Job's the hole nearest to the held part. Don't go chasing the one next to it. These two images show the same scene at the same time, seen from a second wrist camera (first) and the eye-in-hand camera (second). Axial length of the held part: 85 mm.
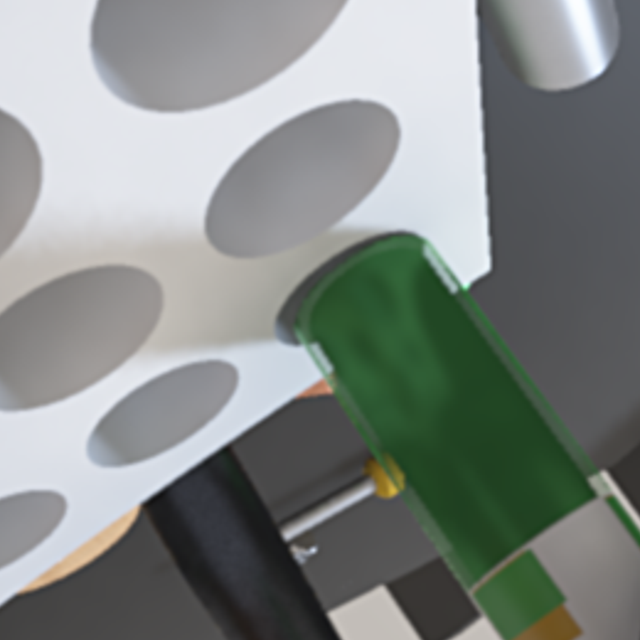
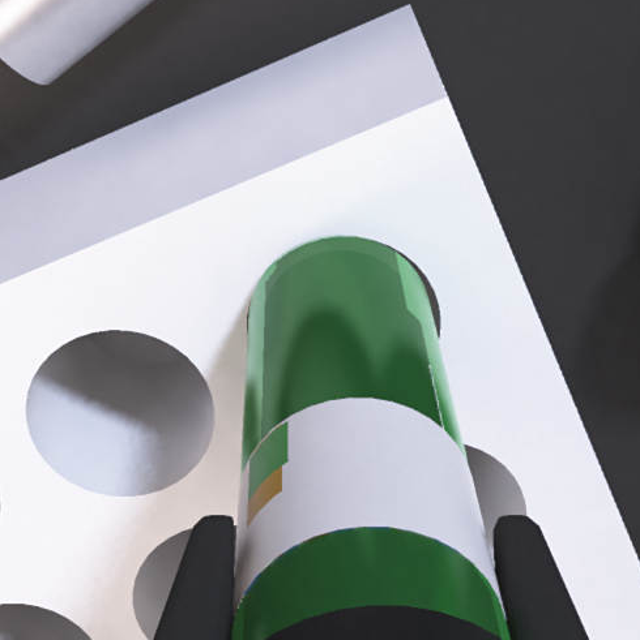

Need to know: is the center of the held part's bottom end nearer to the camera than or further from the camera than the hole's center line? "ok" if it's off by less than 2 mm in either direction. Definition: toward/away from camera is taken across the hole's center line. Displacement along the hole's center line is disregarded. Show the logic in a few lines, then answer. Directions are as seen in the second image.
The second image: leading end at (339, 315), hole at (343, 326)
The first image: leading end at (361, 285), hole at (350, 290)
Let g be the gap along the axis, d the offset away from the second image's camera, and s the offset to the right in the second image
s ≈ -0.4 mm
In the second image it looks -1.3 mm out along the axis: 0.42 g + 0.91 d = -1.3
In the first image it looks 0.2 mm out along the axis: 0.91 g - 0.15 d + 0.37 s = 0.2
Solving: g = 0.1 mm, d = -1.5 mm
Final answer: ok
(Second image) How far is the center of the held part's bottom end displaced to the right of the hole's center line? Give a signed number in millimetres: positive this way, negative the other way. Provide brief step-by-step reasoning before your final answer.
Leading end at (339, 315), hole at (343, 326)
Gap along the axis ≈ 0.2 mm
Pushed straight in, it lands at (339, 315)
Its miss has a component of 3.4 px to the left
Scale that way ≈ 8.27 px/mm
Offset = 3.4 / 8.27 = 0.4 mm
Final answer: -0.4
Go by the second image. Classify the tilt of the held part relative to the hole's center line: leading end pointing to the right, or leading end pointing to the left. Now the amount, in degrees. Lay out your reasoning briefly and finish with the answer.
Leading end at (339, 315)
50 mm back along its center line: (360, 552)
If it were straight, that would be at (360, 552)
The difference has a component of 0.0 px to the right
At about 11.41 px/mm, that's 0.0 / 11.41 = 0.0 mm
Its rear end leans asin(0.0 / 50) = 0° that way
Final answer: 0°
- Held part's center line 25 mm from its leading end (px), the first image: (464, 435)
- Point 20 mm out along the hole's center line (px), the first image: (431, 409)
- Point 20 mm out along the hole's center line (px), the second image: (351, 404)
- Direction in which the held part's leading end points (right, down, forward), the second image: [0.00, -0.37, 0.93]
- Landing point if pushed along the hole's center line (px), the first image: (361, 284)
